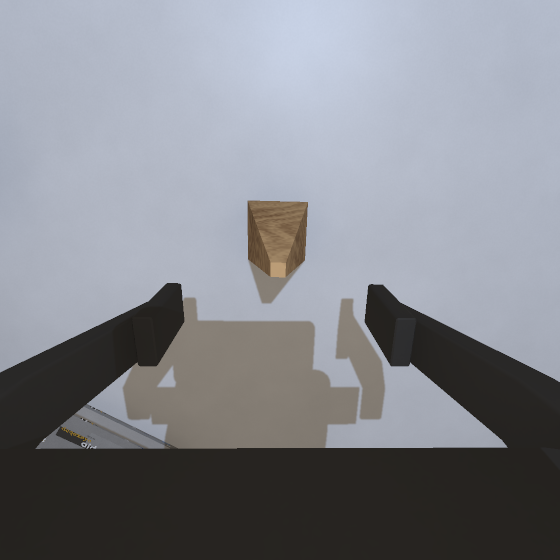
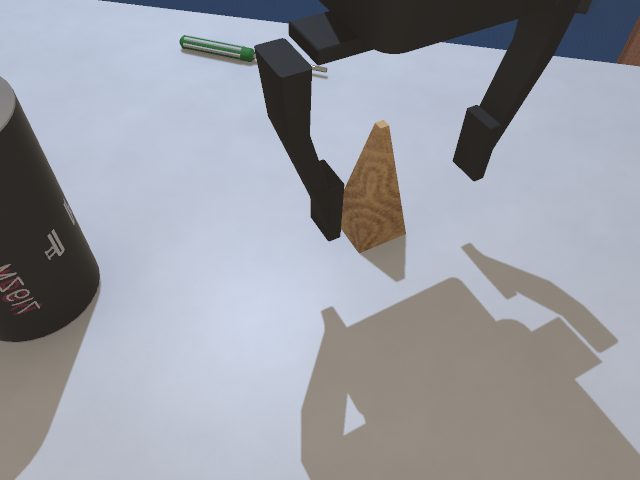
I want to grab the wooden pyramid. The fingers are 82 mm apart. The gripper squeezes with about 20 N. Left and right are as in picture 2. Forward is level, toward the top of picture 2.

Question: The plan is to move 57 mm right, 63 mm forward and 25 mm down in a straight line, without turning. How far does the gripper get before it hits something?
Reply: About 36 mm
